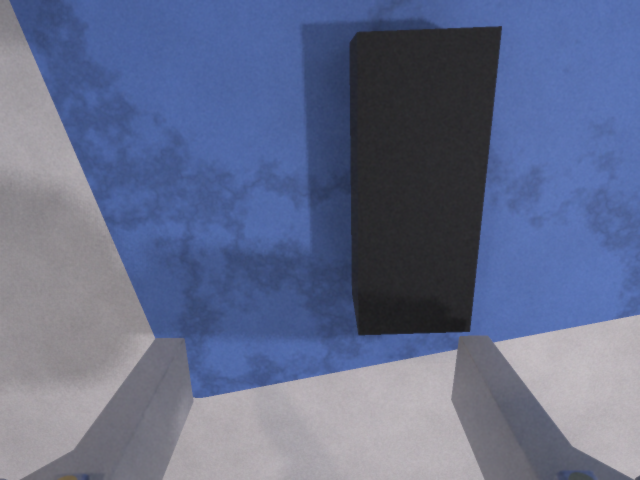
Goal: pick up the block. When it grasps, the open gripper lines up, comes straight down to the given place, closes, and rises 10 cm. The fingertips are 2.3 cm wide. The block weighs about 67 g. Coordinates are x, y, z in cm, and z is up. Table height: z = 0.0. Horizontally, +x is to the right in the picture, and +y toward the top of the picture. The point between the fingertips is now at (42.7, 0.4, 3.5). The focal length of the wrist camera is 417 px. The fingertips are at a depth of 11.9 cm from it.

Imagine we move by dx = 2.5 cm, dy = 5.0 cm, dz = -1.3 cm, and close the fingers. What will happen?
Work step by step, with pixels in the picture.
Open fingertips: (274, 191) and (551, 188)
Their height above the table: 2.2 cm
Way in: clear.
The fingers overlap it by 0.5 cm from their tips.
Width at the pads: 3.3 cm
Once gripped, the pads press on it head-on.
Weight: about 67 g
Center of mass: (410, 189), 0.2 cm horizontally from the middle of where it's gripped
The pads can hold that.
Answer: It's held firmly, and lifts cleanly.

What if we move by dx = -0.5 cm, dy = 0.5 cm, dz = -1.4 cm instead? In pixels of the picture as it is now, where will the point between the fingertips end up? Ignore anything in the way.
(304, 328)

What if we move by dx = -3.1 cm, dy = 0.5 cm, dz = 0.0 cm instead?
(210, 355)

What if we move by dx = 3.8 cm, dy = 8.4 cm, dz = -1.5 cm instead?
(474, 51)

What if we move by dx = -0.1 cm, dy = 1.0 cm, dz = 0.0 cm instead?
(317, 341)

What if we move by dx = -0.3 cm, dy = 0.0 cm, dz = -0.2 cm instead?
(310, 366)

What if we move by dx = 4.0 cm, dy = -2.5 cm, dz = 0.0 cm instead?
(451, 438)
